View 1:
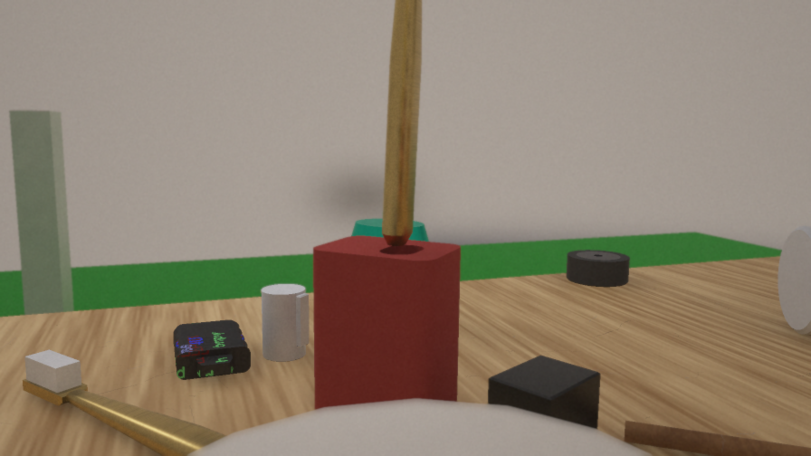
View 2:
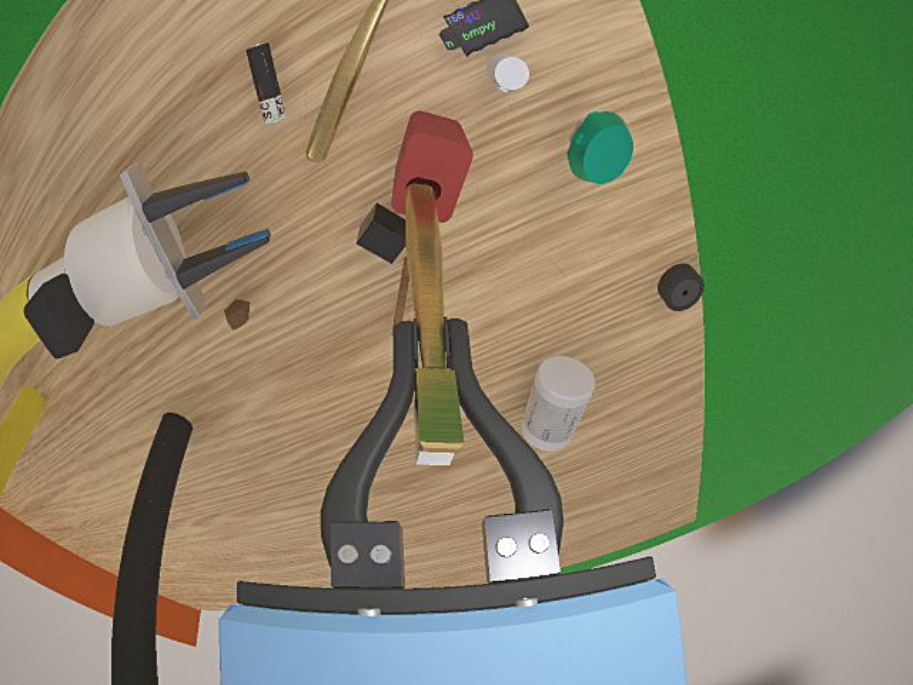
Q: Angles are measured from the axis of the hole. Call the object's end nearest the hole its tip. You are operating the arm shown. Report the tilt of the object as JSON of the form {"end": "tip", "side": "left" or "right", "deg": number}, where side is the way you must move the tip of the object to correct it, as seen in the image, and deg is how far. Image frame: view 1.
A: {"end": "tip", "side": "right", "deg": 2}

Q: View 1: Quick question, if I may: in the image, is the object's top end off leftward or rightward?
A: It is off 2° rightward.

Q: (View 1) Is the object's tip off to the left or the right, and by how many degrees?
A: The left, 2°

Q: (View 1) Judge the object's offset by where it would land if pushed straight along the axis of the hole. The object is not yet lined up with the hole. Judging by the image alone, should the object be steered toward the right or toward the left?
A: Toward the right

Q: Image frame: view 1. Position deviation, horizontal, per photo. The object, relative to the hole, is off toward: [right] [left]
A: Left

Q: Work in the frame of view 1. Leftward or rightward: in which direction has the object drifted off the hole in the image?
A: Leftward

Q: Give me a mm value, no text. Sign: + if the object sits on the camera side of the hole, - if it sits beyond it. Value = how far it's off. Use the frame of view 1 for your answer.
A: 1.8
